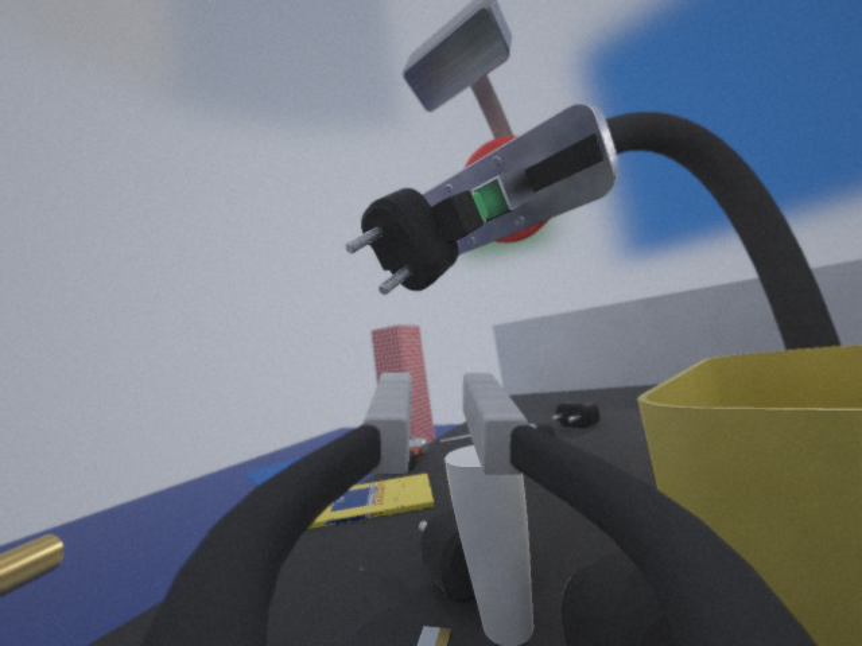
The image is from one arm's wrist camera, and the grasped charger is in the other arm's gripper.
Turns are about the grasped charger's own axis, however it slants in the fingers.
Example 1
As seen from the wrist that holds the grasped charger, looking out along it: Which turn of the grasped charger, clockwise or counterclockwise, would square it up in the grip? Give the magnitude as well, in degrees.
counterclockwise, 12.1 degrees
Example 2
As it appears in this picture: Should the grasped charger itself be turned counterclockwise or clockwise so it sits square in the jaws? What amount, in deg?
clockwise, 12.1 degrees
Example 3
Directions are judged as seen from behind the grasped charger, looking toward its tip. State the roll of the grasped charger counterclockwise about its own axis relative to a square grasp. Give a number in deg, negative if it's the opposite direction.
-12.1
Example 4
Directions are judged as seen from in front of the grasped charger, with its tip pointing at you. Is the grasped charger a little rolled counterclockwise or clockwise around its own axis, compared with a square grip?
counterclockwise
